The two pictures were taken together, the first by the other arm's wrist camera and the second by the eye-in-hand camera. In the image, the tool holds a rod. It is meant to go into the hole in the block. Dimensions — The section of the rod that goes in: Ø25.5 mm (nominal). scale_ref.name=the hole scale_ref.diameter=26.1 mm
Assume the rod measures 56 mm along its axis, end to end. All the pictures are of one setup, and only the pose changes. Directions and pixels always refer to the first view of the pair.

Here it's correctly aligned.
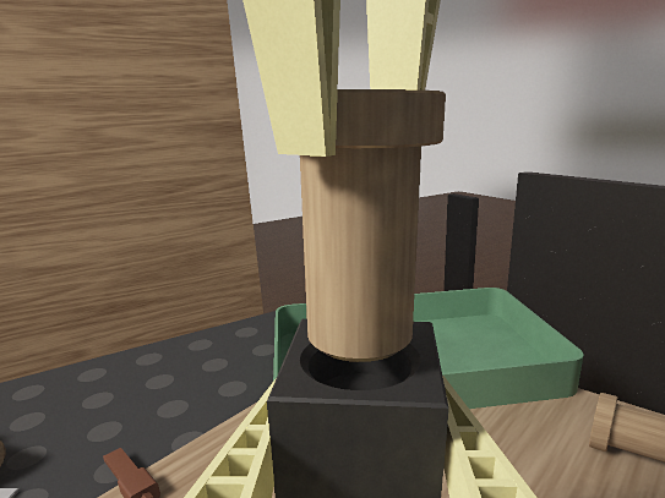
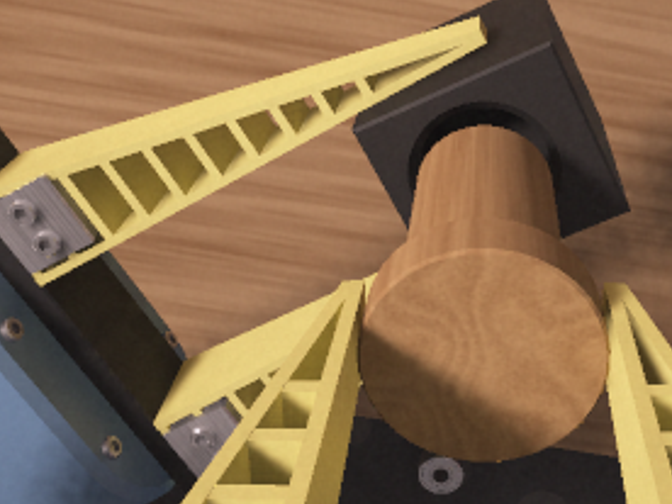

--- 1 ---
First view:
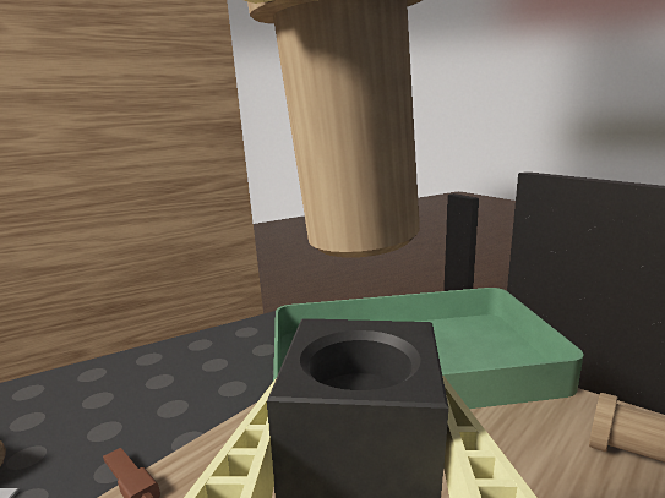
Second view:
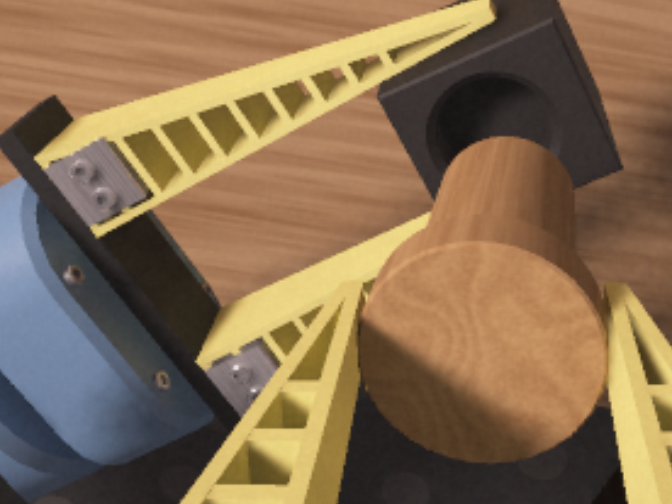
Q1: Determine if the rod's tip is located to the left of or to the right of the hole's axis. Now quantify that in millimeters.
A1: right, 1.0 mm
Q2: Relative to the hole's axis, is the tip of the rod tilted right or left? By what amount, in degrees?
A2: right, 6°
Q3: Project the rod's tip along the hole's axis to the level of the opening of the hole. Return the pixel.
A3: (364, 352)

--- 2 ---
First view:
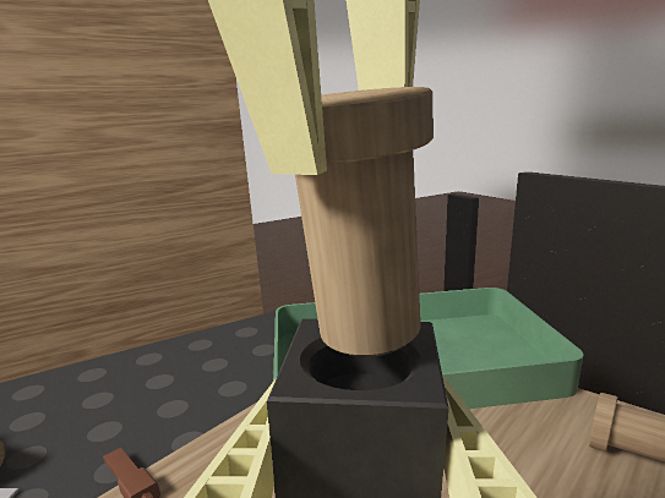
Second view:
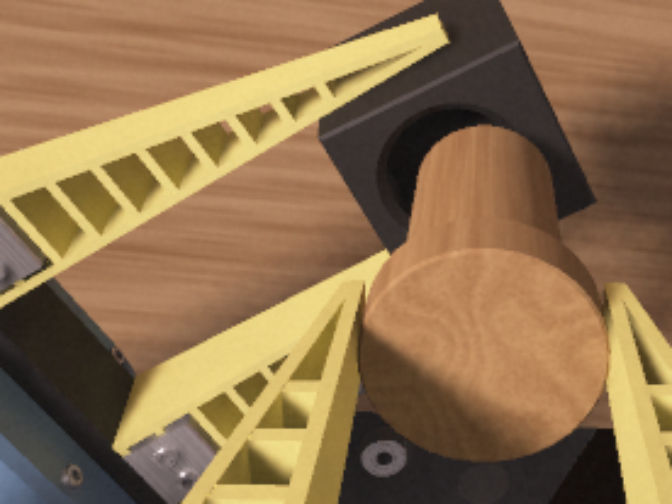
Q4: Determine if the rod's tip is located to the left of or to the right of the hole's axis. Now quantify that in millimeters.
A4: right, 2.6 mm
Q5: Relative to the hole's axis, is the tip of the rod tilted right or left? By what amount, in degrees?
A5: right, 5°
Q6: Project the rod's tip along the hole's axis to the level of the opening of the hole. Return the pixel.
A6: (370, 348)

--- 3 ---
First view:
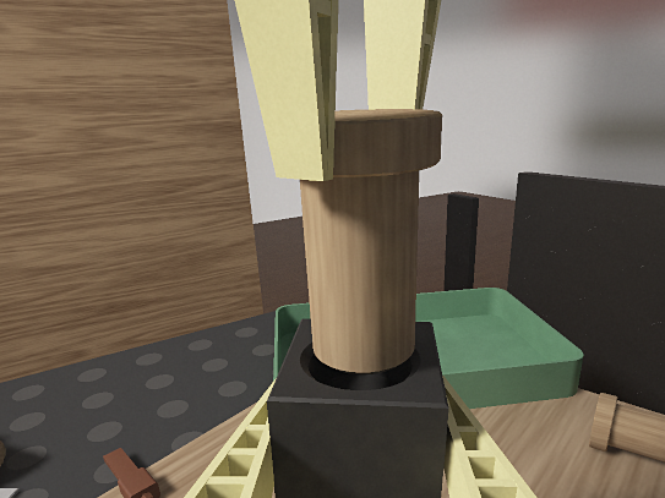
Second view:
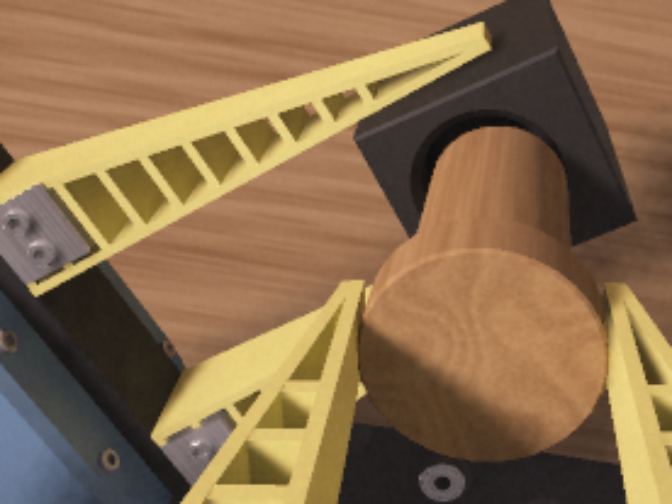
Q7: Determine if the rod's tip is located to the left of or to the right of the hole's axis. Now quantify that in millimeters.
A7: right, 1.0 mm
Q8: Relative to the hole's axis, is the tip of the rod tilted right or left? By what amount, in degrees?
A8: right, 2°
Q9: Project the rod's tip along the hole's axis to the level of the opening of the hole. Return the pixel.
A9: (364, 353)

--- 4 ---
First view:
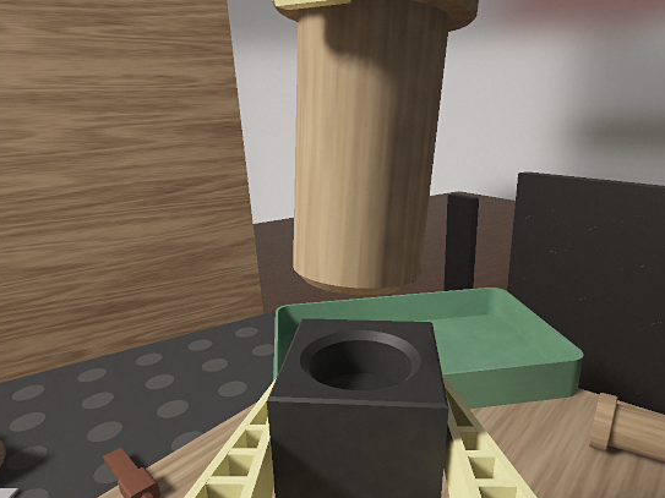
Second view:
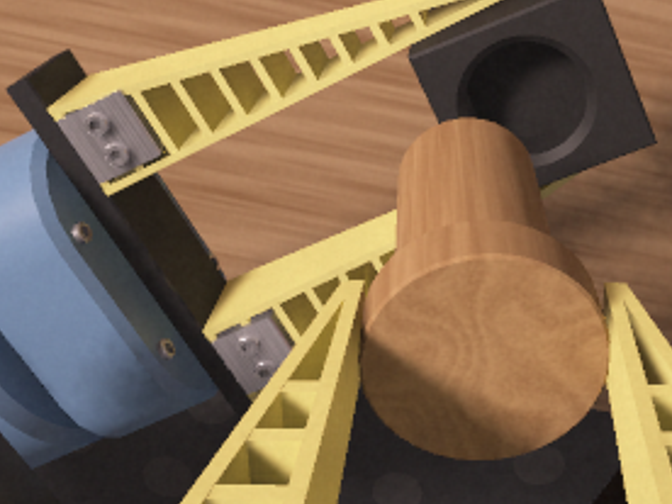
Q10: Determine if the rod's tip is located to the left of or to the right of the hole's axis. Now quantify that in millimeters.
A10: left, 0.9 mm
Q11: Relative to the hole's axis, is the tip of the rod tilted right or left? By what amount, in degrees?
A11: left, 4°
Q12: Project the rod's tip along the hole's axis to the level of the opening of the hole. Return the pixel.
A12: (356, 386)

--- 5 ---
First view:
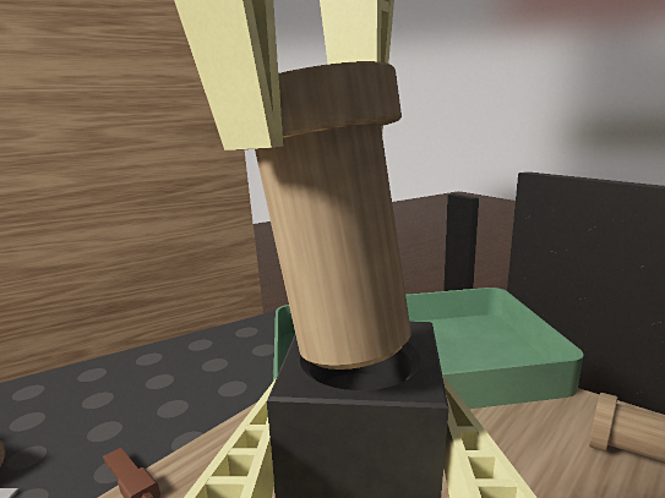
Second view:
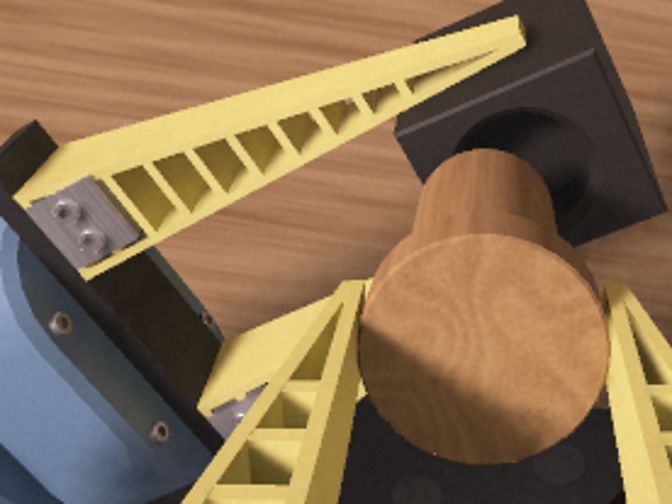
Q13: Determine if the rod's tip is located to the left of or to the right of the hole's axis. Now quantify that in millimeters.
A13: left, 0.9 mm
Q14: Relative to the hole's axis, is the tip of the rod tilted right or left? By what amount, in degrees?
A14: right, 10°
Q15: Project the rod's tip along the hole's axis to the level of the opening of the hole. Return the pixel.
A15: (356, 374)
